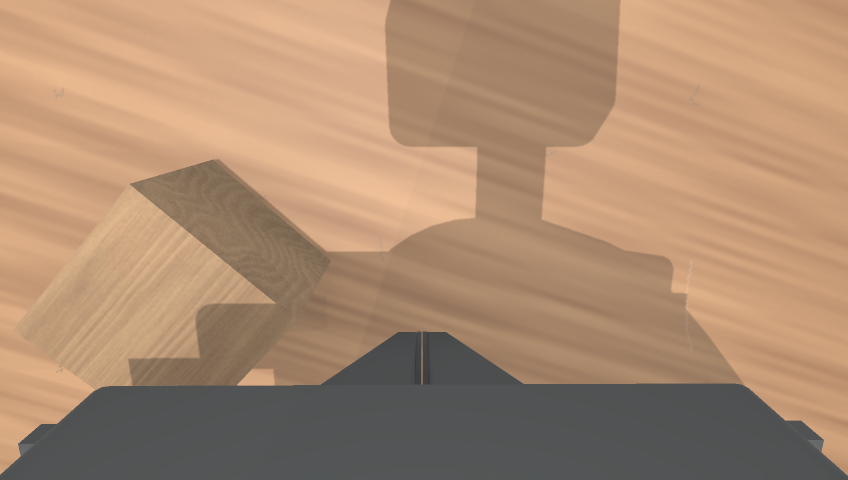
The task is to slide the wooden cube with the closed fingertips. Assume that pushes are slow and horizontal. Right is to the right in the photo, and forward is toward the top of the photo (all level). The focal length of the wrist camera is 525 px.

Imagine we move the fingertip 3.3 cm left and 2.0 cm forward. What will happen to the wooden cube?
It slides, and turns counterclockwise by about 30° (seen from above).

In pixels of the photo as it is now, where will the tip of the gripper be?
(285, 274)

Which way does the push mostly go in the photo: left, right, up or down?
left

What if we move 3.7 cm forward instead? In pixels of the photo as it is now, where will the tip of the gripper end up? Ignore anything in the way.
(421, 204)
